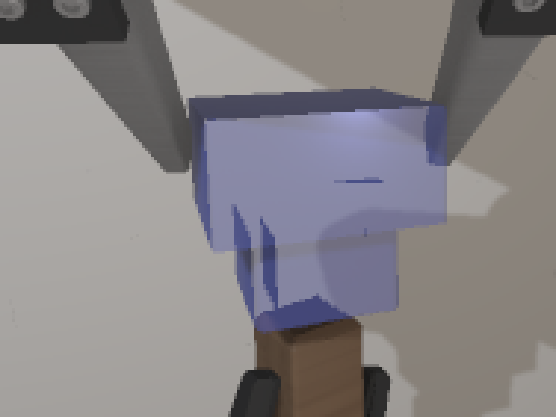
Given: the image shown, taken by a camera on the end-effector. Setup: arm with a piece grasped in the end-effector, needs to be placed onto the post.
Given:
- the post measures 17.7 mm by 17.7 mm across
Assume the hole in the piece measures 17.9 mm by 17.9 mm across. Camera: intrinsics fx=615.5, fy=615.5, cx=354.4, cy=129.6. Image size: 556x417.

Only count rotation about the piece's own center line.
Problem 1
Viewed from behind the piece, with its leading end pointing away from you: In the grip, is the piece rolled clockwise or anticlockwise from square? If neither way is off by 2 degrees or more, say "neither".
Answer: anticlockwise

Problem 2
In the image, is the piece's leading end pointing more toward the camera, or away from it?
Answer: away
